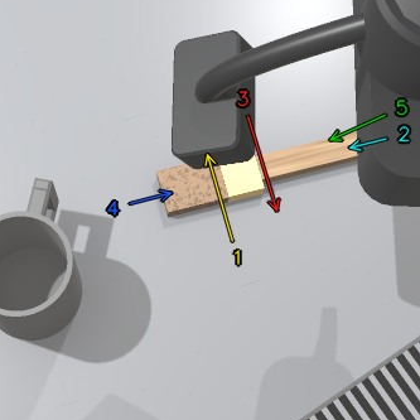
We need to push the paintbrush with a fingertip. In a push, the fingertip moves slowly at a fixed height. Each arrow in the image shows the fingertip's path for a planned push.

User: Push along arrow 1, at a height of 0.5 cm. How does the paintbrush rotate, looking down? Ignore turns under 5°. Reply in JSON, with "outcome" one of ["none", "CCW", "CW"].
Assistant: {"outcome": "CW"}
